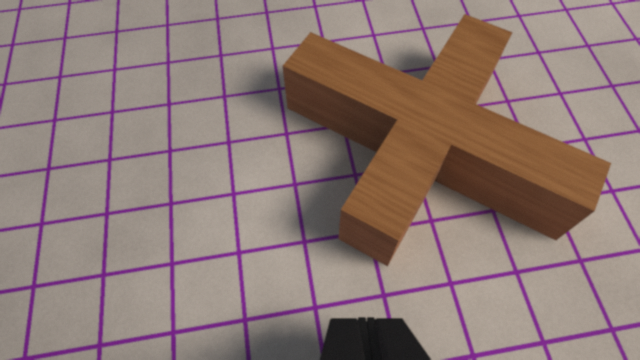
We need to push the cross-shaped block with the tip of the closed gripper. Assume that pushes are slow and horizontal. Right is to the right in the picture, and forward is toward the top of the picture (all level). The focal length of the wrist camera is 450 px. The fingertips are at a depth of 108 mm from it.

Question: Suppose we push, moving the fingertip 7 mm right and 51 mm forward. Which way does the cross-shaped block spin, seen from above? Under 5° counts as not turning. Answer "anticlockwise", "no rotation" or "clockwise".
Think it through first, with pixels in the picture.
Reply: The push goes from [365, 343] to [380, 160].
In the picture, it goes mostly up.
The center of mass is at [428, 132]. Projected to the push's height, it's at [431, 123].
The push's line passes left of the center of mass.
Pushing up, left of the center of mass, turns it clockwise.
Answer: clockwise
